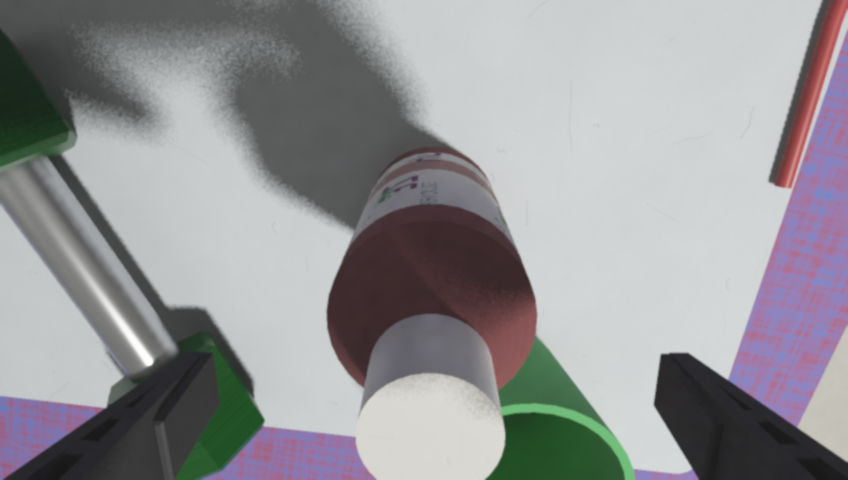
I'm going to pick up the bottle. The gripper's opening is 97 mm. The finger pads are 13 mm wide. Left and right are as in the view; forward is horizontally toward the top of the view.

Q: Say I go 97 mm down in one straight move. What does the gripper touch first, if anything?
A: The bottle
